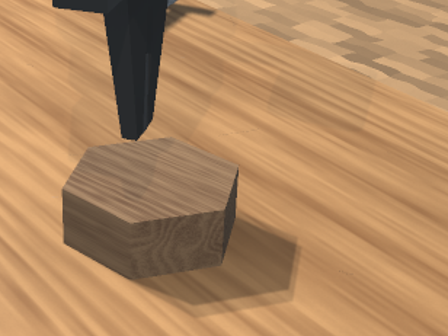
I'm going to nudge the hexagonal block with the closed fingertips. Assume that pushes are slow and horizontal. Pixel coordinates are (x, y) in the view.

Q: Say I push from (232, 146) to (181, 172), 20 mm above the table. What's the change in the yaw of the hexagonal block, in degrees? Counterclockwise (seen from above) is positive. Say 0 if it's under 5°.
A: 0
